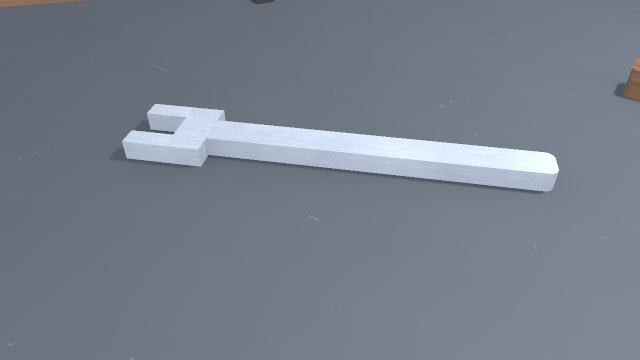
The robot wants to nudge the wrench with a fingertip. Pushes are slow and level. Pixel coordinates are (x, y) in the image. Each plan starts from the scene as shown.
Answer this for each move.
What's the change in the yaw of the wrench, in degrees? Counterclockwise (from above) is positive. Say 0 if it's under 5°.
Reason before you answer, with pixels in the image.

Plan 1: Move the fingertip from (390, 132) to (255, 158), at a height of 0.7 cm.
Center of mass: (316, 147)
Looking along the push, its line passes 0.1 cm right of the center of mass.
That leaves almost no lever to turn it.
Answer: 0

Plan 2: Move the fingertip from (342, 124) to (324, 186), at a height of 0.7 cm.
Center of mass: (316, 147)
Looking along the push, its line passes 1.2 cm left of the center of mass.
Pushing on the left turns it clockwise.
Answer: -24

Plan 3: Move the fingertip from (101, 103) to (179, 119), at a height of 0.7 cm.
Center of mass: (316, 147)
Looking along the push, its line passes 0.1 cm right of the center of mass.
That leaves almost no lever to turn it.
Answer: 0
